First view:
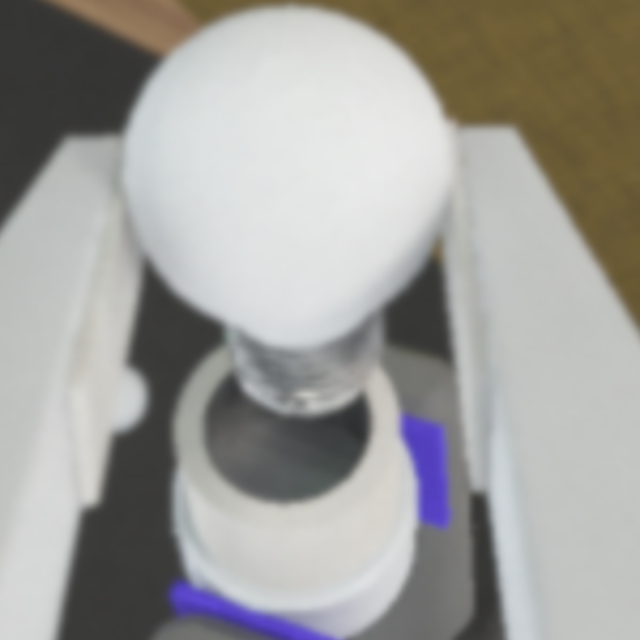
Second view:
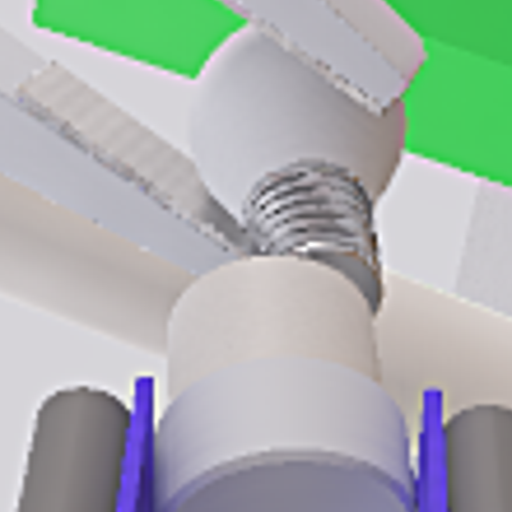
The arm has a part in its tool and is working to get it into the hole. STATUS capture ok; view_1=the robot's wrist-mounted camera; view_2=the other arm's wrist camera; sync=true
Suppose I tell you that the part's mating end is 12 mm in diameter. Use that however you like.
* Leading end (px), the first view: [306, 349]
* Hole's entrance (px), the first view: [287, 424]
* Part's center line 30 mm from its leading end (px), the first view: [285, 129]
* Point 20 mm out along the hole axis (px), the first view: [274, 299]
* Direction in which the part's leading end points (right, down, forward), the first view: [-0.02, 0.55, 0.84]
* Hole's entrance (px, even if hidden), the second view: [270, 333]
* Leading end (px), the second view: [318, 299]
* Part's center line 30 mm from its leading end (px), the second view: [293, 98]
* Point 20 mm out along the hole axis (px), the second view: [258, 187]
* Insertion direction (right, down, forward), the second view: [0.09, 0.73, -0.68]
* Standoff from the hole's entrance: 4.6 mm
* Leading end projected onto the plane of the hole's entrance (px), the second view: [322, 335]
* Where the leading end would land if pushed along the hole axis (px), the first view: [308, 376]
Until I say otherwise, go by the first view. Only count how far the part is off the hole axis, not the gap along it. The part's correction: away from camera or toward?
Toward the camera.
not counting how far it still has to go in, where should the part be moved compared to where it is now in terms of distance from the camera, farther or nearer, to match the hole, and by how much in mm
nearer, 4.0 mm
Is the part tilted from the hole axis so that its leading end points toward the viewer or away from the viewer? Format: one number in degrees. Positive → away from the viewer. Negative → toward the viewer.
0
